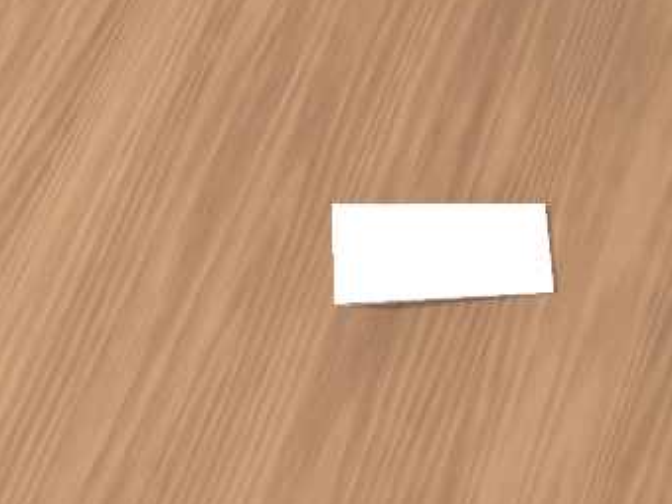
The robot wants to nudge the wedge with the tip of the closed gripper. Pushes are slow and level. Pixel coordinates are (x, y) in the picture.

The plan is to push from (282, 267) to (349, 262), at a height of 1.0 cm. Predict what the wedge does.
It slides along with almost no turn.
